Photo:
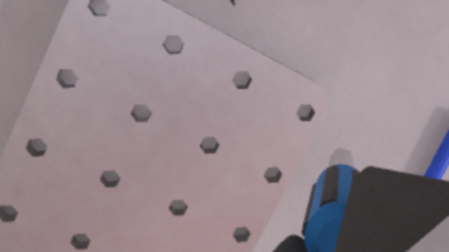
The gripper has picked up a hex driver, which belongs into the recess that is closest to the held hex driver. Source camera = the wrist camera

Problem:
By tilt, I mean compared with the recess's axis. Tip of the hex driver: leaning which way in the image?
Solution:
Right

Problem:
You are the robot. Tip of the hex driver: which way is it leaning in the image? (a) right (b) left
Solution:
a

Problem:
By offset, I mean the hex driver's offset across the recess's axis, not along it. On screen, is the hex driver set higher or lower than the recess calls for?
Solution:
lower

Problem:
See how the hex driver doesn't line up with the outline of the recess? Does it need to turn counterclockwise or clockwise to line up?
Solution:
counterclockwise

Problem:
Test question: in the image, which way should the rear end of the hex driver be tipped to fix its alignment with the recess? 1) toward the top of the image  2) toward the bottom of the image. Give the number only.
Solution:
2

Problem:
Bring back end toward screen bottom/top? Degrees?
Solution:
Toward screen bottom, 7°

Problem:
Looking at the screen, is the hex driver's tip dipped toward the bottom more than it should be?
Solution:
Yes
